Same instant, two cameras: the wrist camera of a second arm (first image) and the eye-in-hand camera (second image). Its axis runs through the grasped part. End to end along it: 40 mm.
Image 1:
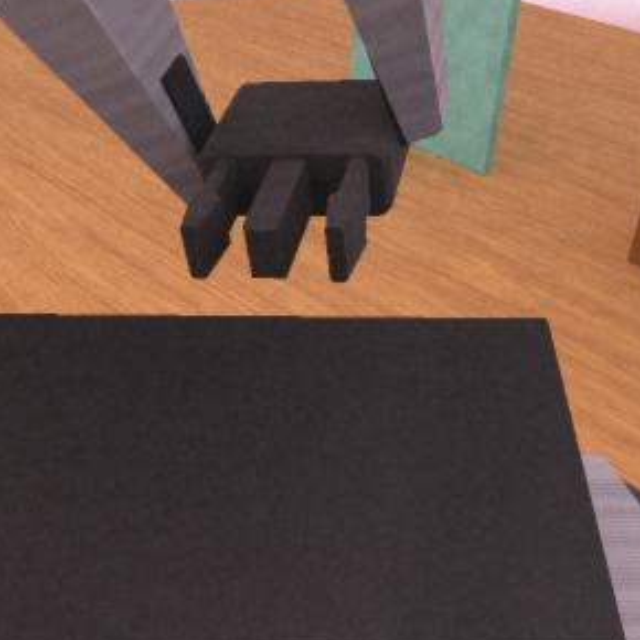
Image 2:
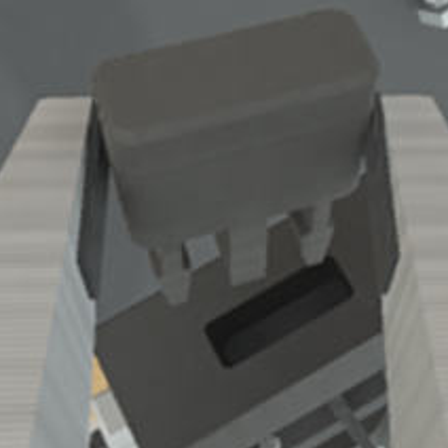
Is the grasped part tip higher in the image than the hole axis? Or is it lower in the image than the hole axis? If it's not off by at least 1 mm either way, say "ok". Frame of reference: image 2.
Higher
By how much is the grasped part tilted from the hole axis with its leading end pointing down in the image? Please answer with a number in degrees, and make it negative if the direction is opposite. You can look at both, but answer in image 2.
13
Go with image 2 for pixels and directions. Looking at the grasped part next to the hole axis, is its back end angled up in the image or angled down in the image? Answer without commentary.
Up
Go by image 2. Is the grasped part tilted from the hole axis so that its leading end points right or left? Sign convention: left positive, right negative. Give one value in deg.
8
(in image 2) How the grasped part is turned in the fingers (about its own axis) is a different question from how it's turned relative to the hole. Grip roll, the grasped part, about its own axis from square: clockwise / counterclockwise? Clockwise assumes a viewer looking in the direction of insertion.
Counterclockwise
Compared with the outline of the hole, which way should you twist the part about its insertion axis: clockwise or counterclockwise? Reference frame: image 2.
Twist it counterclockwise.
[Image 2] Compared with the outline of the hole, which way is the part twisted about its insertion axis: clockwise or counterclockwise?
It's twisted clockwise.
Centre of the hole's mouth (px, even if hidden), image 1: (272, 391)
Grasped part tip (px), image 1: (263, 254)
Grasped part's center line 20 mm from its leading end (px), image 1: (297, 177)
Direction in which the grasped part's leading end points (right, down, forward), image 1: [-0.20, 0.73, -0.66]
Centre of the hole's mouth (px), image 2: (278, 310)
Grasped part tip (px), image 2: (239, 258)
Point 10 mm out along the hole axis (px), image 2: (270, 297)
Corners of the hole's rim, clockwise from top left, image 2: (200, 326), (330, 251), (357, 295), (224, 372)
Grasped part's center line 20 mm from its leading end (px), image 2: (238, 178)
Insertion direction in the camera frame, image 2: [0.11, 0.35, 0.93]
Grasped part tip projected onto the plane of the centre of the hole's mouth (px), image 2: (265, 297)
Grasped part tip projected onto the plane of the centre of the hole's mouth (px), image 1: (264, 409)
